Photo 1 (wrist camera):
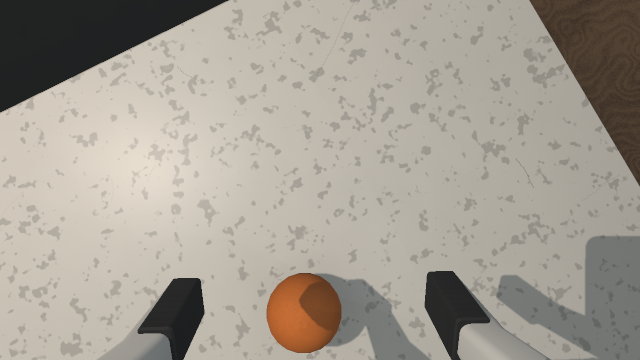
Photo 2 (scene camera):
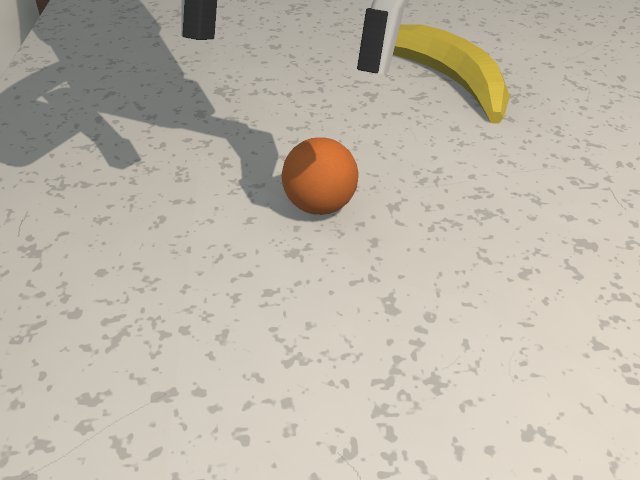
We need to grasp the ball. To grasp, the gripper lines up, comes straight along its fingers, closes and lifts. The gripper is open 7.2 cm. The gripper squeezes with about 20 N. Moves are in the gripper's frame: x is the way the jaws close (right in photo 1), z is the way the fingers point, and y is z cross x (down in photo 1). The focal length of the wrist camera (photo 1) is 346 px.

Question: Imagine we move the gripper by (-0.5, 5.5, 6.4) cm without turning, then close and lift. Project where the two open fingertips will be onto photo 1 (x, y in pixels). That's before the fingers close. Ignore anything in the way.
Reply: (239, 314) and (372, 310)

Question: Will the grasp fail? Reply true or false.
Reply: false
